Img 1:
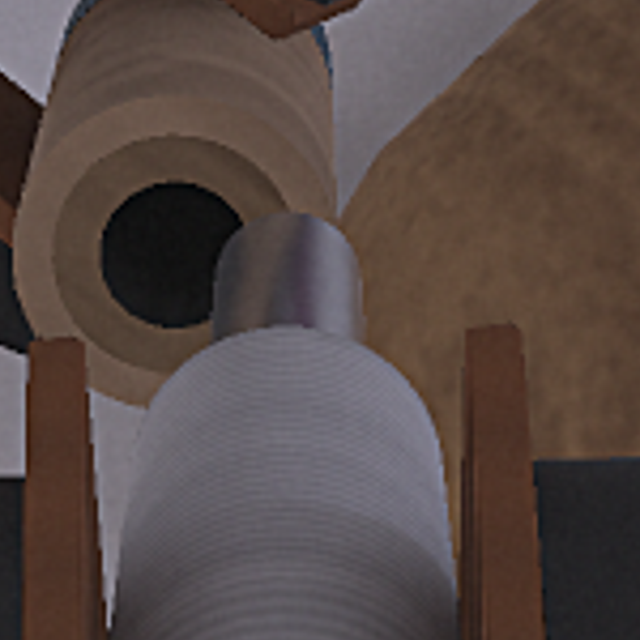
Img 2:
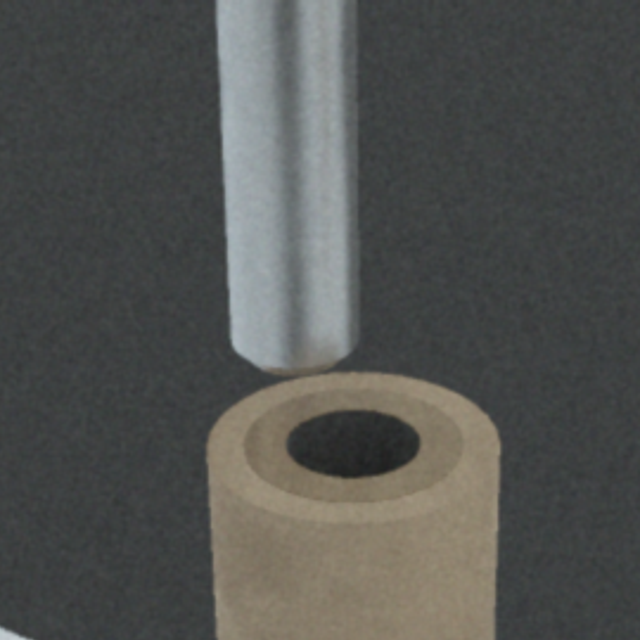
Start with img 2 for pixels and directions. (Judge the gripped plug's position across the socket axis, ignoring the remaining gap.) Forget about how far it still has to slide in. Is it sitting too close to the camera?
No
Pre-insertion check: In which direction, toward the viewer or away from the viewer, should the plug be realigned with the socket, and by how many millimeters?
Toward the viewer, 3 mm
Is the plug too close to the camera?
No.
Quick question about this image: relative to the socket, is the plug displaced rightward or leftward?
It's displaced leftward.
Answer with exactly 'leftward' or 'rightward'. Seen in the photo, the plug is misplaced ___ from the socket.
leftward
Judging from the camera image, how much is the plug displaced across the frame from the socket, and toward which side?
2 mm toward the left
